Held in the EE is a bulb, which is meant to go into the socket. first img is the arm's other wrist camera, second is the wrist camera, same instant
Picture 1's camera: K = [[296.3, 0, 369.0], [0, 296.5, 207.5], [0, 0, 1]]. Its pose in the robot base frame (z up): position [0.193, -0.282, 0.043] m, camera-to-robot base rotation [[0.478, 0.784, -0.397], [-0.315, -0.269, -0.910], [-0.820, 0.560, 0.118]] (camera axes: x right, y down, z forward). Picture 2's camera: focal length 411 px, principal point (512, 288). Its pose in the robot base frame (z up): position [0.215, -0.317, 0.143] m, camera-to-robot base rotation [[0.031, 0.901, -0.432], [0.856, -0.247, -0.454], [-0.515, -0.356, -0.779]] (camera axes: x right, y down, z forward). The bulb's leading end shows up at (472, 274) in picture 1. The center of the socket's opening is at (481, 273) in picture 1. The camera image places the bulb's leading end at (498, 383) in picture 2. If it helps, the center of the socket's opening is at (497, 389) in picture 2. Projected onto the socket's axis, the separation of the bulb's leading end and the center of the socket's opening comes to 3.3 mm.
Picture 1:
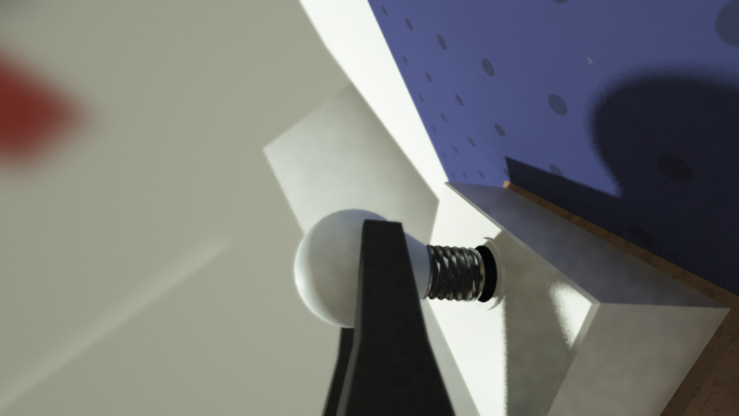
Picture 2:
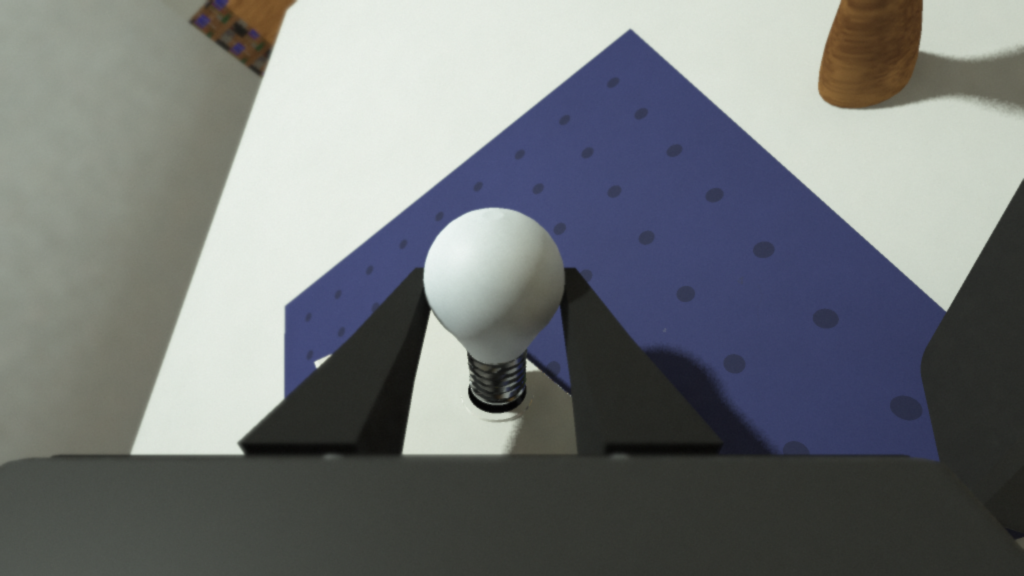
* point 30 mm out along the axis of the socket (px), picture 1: (388, 268)
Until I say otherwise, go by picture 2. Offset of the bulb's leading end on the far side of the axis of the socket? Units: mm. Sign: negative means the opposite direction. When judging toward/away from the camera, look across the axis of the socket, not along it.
-0.7
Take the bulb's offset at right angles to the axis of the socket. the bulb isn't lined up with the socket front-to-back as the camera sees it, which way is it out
forward, toward the camera
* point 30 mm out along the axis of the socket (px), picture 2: (494, 312)
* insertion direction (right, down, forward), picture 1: [0.99, 0.08, 0.15]
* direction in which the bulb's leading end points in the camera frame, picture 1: [0.99, 0.10, 0.14]
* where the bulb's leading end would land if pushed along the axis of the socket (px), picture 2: (498, 391)
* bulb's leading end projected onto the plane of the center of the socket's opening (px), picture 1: (482, 275)
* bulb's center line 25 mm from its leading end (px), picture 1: (394, 269)
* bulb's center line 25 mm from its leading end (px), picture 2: (496, 318)
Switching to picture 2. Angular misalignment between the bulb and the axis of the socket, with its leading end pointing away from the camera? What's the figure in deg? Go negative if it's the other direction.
-1
